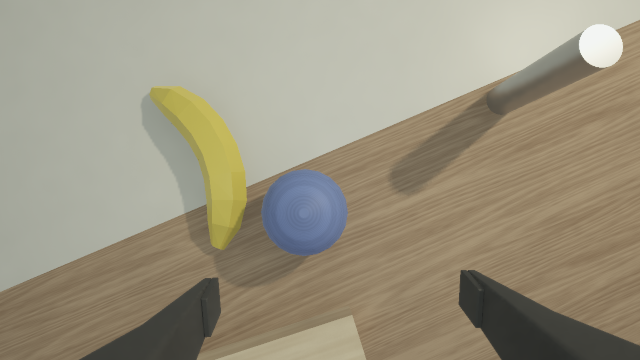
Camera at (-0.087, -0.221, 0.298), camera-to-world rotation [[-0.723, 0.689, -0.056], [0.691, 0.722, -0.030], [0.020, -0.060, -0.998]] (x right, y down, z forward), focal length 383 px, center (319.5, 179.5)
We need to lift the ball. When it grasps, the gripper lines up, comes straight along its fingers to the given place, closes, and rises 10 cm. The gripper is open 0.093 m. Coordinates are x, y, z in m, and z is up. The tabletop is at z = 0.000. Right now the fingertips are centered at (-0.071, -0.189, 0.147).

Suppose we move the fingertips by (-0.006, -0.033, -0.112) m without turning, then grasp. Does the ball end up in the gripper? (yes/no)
yes

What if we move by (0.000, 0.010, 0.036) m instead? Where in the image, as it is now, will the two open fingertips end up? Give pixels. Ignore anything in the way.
(214, 350) and (530, 339)

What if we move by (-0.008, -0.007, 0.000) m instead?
(223, 267) and (461, 260)
